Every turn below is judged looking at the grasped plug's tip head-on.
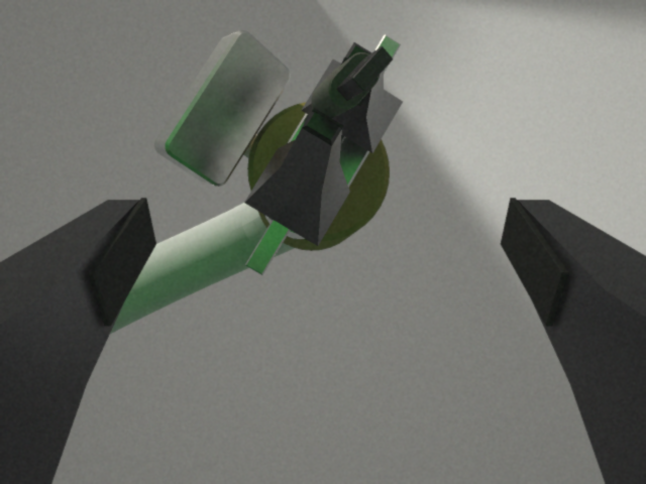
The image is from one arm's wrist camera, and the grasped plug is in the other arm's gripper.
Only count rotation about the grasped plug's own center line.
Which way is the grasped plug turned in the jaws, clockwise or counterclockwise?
clockwise
